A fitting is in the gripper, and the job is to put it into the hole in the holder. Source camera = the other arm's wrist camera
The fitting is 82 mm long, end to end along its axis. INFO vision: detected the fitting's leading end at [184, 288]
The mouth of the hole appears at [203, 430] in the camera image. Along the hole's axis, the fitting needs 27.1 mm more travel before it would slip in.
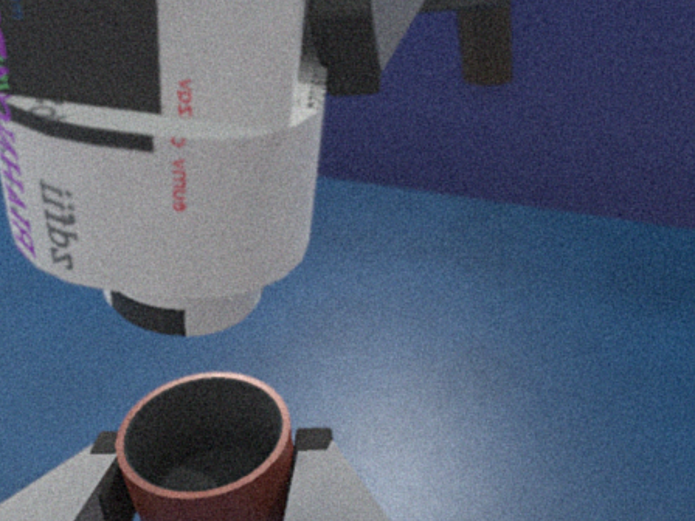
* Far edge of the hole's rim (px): [192, 381]
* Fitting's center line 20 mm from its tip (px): [182, 175]
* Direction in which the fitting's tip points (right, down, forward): [-0.14, 0.73, 0.67]
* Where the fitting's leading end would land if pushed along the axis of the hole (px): [212, 409]
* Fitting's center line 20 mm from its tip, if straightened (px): [158, 172]
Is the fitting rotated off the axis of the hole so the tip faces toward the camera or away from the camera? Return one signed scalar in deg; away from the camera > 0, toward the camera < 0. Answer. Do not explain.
4
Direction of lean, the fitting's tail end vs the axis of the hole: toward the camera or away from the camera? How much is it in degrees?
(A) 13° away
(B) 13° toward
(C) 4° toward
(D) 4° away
C
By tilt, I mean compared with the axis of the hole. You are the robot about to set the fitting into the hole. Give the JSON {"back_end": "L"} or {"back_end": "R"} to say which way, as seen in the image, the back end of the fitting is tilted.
{"back_end": "R"}
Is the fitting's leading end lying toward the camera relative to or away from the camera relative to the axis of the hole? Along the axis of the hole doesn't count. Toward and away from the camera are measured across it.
Away
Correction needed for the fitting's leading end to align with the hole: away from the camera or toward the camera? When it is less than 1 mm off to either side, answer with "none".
Toward
